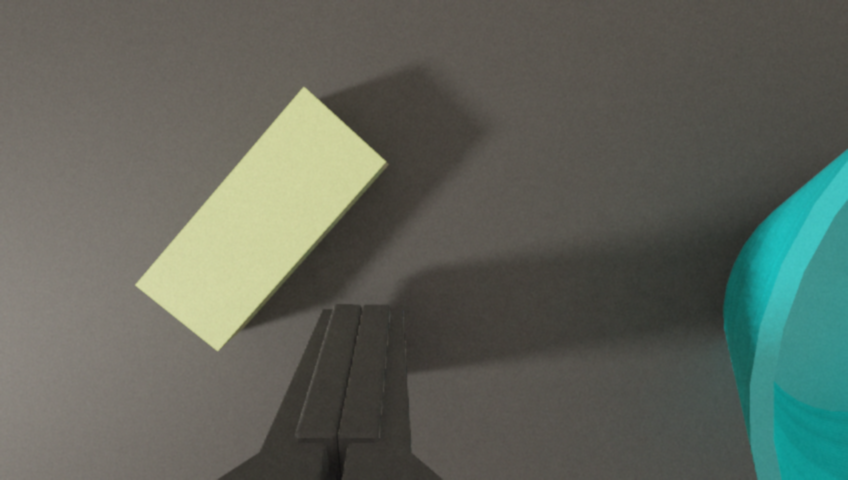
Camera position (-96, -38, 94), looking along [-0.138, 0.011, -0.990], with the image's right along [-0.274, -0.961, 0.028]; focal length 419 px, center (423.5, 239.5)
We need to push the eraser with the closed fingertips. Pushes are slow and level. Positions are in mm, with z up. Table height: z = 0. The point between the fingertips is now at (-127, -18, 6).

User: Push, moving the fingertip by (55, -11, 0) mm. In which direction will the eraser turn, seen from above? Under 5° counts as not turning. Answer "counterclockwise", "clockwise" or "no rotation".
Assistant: counterclockwise

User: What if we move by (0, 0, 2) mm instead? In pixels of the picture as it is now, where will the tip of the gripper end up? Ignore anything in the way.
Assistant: (363, 348)
